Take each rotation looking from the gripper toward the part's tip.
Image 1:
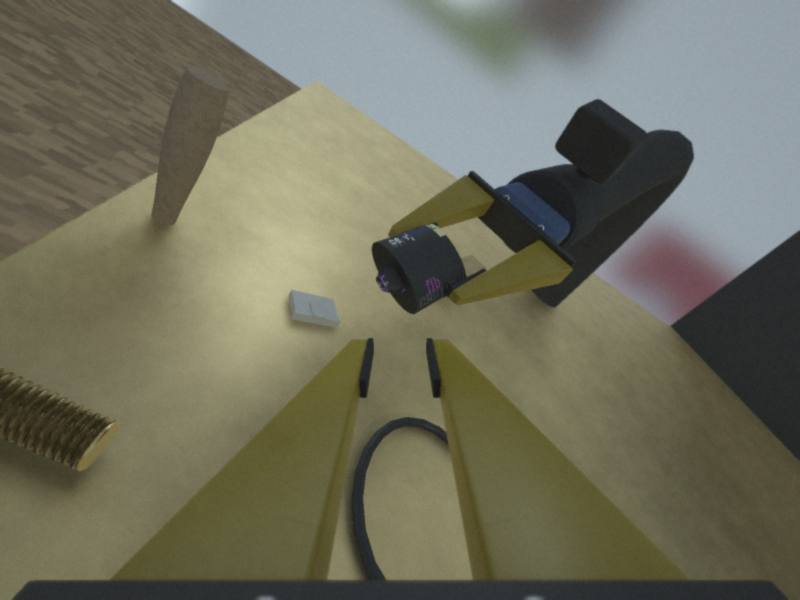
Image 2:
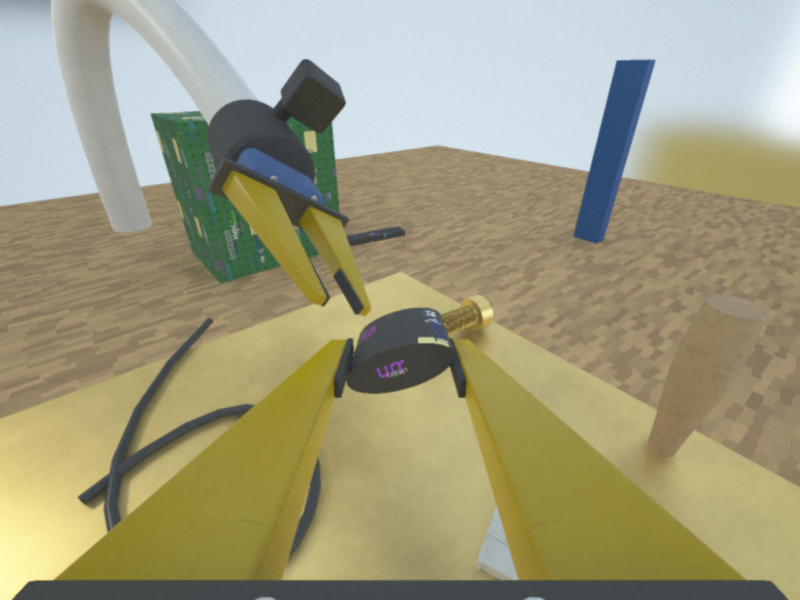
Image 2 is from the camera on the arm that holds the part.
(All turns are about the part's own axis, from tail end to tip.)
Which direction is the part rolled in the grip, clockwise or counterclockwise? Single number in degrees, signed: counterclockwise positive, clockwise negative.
+17
